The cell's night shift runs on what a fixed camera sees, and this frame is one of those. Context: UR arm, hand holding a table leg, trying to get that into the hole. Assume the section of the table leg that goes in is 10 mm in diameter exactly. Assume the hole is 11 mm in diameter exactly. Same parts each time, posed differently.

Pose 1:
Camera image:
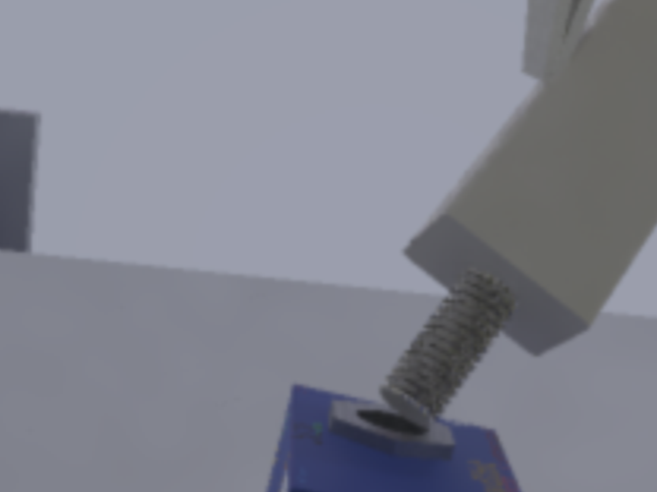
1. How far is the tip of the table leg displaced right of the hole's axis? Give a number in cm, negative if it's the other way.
0.13

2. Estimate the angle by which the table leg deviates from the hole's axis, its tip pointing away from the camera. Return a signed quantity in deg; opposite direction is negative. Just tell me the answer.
-28
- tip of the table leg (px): (405, 408)
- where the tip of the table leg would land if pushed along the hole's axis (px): (400, 426)

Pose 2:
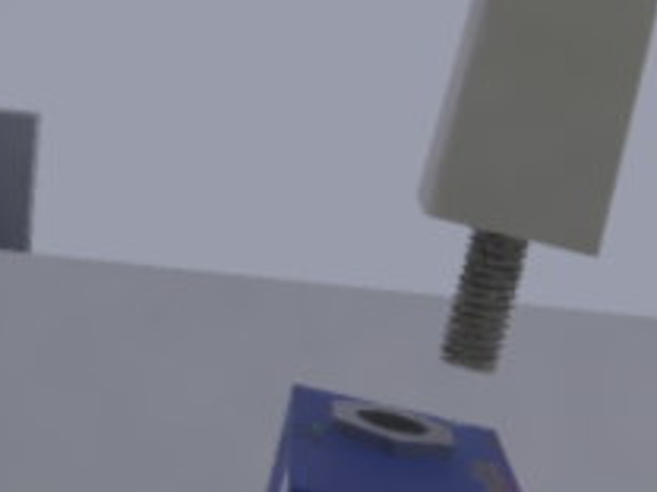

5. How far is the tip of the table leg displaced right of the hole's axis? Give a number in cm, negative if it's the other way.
0.87

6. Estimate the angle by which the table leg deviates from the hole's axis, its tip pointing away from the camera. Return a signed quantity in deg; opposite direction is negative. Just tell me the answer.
0
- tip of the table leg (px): (467, 364)
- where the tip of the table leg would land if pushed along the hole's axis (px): (455, 406)

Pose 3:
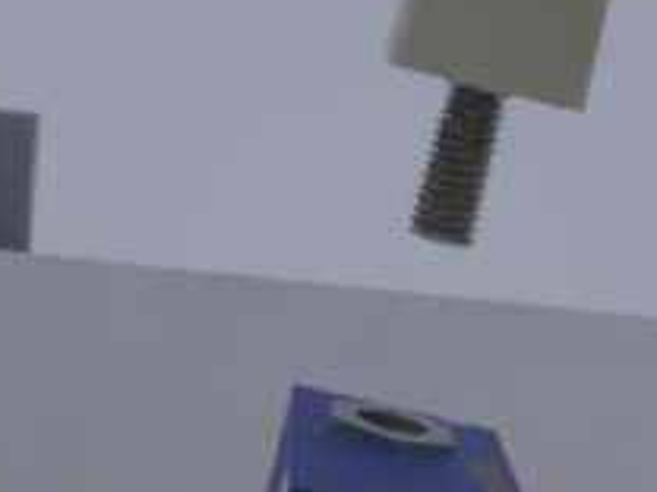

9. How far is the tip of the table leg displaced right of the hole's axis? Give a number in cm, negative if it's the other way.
0.00

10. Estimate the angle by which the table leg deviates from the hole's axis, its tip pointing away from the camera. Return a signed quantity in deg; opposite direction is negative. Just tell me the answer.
0
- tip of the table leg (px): (439, 239)
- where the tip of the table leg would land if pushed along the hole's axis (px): (392, 421)

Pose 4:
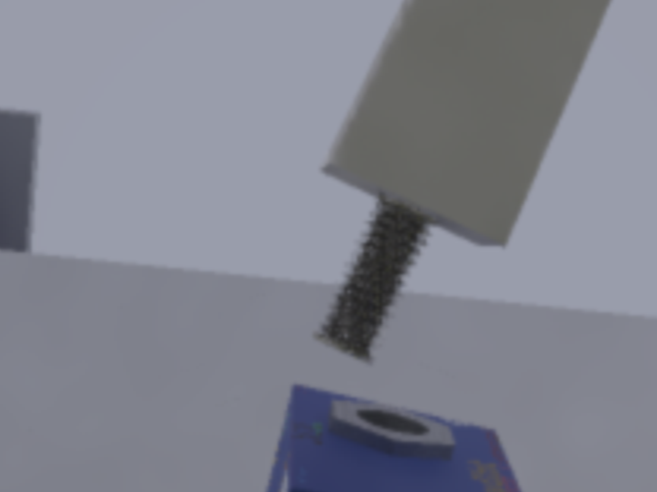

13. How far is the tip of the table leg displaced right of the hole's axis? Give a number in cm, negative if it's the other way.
-0.96

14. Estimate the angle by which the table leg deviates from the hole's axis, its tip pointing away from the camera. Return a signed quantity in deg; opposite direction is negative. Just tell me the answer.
-10
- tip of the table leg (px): (341, 350)
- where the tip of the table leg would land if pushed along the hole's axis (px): (326, 410)

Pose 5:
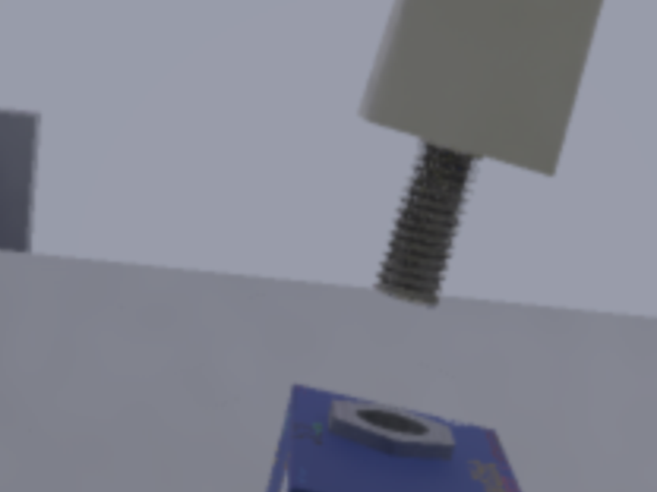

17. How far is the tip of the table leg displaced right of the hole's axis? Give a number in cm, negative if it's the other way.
-0.27

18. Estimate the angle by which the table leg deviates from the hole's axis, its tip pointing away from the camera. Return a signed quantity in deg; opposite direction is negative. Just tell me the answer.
-3
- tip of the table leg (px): (405, 297)
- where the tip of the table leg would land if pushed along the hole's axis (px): (373, 421)

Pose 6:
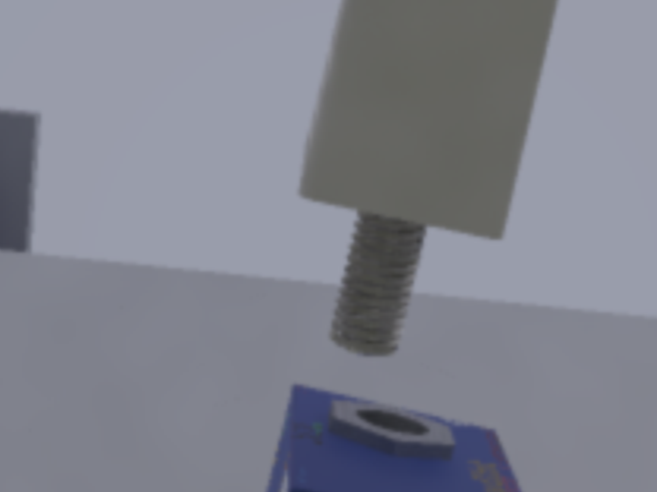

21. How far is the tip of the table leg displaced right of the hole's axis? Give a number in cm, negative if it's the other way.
-0.68

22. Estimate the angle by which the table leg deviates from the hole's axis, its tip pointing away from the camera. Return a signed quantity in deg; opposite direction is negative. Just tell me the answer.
11
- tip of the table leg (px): (363, 342)
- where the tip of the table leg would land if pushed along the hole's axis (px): (341, 428)

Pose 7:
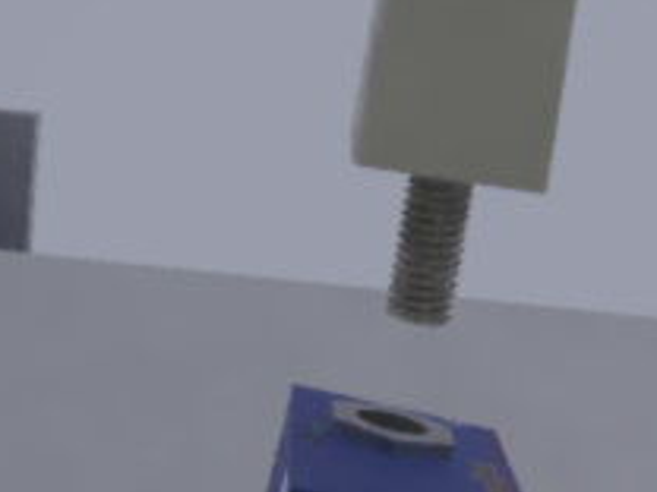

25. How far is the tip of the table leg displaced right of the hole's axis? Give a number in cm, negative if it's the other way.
-0.02

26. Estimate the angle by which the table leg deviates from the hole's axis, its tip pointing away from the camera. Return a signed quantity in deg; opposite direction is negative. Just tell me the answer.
5
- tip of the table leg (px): (418, 316)
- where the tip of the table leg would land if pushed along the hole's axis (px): (391, 421)

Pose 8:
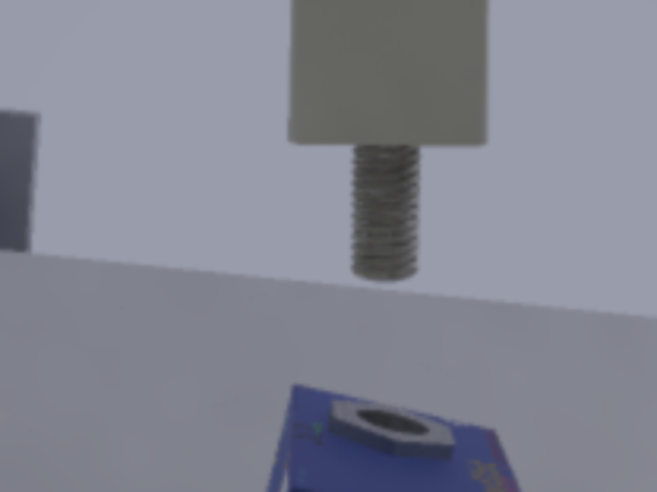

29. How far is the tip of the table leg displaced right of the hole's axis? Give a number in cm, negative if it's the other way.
-0.65

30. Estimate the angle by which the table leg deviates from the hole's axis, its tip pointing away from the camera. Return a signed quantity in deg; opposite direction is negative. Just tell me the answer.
12
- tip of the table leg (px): (384, 271)
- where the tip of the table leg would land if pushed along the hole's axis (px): (349, 408)
